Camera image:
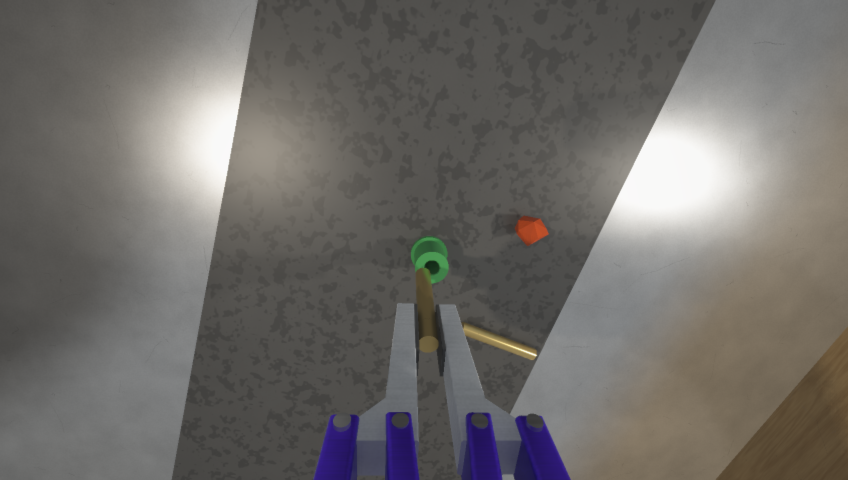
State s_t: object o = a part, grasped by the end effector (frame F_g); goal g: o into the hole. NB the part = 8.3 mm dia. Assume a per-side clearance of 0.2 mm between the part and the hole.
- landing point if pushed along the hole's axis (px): x=422, y=270
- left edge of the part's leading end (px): x=415, y=275
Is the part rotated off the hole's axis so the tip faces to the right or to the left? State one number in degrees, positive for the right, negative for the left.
+2
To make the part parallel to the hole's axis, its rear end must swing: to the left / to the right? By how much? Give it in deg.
right, 2 degrees
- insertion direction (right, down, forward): [-0.05, -0.28, 0.96]
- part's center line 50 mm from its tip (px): x=427, y=333
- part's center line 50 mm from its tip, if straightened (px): x=428, y=321
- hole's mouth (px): x=431, y=267
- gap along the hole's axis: 5.6 mm
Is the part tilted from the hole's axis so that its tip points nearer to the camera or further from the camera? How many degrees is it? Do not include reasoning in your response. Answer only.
nearer, 7 degrees
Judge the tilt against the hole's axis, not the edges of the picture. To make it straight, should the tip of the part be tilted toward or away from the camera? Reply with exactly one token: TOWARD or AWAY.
AWAY
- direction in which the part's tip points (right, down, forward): [-0.04, -0.40, 0.92]
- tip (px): x=422, y=274
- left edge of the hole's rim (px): x=424, y=269
